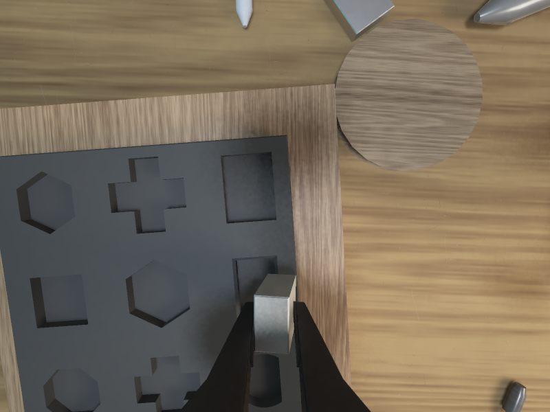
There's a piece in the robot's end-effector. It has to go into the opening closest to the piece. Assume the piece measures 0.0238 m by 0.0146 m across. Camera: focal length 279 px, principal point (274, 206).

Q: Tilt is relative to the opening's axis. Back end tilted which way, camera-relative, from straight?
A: Toward the camera.
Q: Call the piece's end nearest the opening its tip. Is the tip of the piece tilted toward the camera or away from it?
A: away
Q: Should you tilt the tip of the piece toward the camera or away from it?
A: toward
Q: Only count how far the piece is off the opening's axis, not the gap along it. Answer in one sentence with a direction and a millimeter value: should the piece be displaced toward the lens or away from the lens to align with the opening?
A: It should be displaced 2.2 mm toward the lens.
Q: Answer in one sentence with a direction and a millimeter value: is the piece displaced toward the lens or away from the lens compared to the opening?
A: It is displaced 2.2 mm away from the lens.
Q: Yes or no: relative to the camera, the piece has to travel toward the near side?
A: Yes
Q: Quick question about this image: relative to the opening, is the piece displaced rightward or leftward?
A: It's displaced rightward.
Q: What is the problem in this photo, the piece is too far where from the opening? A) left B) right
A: B
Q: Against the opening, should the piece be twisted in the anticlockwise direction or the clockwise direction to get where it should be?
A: anticlockwise
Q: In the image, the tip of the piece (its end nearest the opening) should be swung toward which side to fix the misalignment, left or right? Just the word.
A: left
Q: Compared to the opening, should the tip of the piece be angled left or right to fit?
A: Left.
